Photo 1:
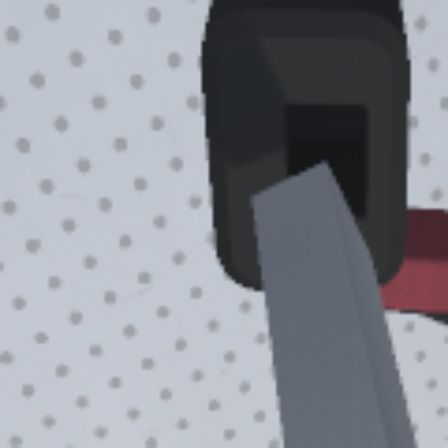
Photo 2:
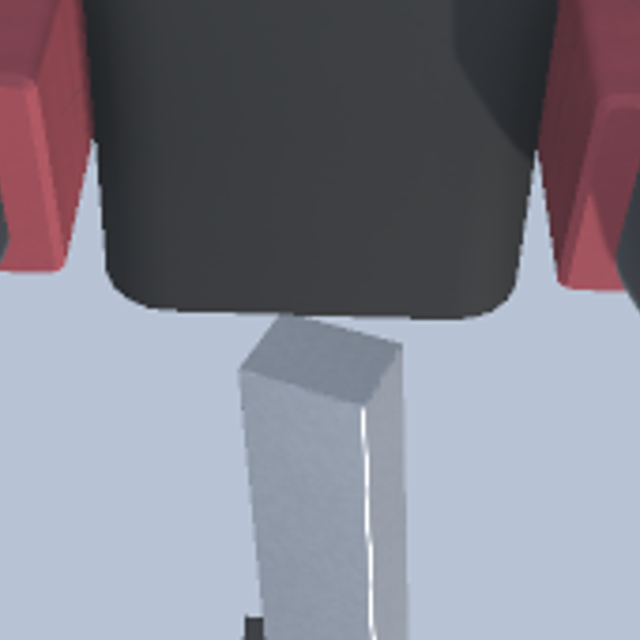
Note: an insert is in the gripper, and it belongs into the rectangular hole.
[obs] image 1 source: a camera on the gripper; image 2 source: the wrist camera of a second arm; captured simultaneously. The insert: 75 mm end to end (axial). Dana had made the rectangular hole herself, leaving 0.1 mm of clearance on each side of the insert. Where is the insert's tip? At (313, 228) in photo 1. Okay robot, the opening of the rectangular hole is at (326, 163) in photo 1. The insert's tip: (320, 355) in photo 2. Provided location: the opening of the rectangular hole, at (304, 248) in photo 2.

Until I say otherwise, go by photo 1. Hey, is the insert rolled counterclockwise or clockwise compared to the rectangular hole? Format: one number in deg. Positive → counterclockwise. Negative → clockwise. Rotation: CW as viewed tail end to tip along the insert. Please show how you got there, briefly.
Across its tip, its midline runs from (276, 245) to (350, 210)
Matched to the rectangular hole, that would run from (272, 229) to (353, 227)
So it's rolled about 24° counterclockwise
=> 24
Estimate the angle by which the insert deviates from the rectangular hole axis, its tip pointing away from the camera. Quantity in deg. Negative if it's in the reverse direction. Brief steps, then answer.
Tip at (313, 228)
30 mm back along its center line: (346, 406)
If it were straight, that would be at (311, 383)
The difference has a component of 24.2 px farther from the camera
At about 11.01 px/mm, that's 24.2 / 11.01 = 2.2 mm
Its tail end leans asin(2.2 / 30) = 4° that way, so its tip points closer to the camera
=> -4
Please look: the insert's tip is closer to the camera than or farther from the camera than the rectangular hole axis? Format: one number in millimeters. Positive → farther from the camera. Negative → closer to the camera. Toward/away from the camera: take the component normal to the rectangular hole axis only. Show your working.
Photo 1: tip at (313, 228), rectangular hole at (326, 163)
Photo 2: tip at (320, 355), rectangular hole at (304, 248)
Let g be the gap along the axis, d the offset away from photo 1's camera, and s the offset to the right in photo 1
s ≈ -1.3 mm
In photo 1 it looks 5.8 mm out along the axis: 0.35 g + 0.94 d + 0.01 s = 5.8
In photo 2 it looks 8.4 mm out along the axis: 0.74 g - 0.01 d + 0.67 s = 8.4
Solving: g = 12.5 mm, d = 1.5 mm
=> 1.5
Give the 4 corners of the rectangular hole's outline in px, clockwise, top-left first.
(284, 104), (365, 106), (365, 218), (288, 216)
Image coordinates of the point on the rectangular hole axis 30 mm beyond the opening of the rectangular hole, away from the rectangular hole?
(327, 294)
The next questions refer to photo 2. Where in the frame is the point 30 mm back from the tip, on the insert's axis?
(336, 611)
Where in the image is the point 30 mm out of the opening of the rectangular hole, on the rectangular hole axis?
(296, 509)
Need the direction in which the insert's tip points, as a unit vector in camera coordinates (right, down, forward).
[-0.04, -0.89, -0.46]
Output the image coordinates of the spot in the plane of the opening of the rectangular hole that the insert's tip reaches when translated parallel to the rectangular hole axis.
(325, 236)
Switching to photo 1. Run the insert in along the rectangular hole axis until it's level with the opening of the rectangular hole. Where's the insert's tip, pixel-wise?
(313, 178)
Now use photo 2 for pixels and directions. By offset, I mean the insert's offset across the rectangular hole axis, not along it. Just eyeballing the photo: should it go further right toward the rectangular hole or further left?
It should go further left.
